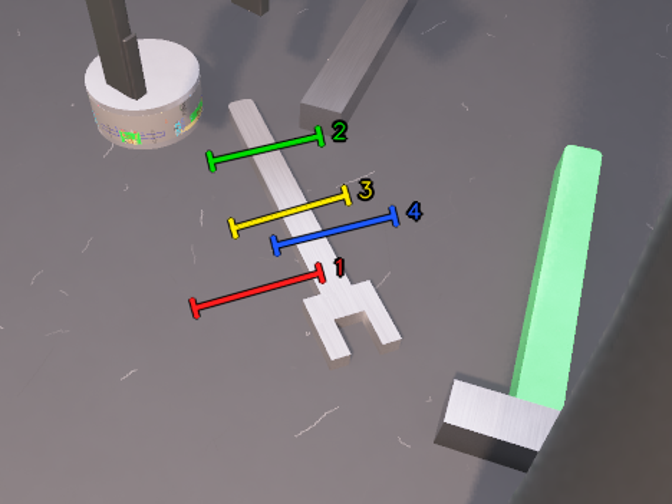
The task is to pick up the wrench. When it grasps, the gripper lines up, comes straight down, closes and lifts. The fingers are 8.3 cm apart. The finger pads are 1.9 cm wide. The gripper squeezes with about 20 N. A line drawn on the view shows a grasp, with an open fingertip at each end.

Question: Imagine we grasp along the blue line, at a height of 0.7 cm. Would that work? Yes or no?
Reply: Yes
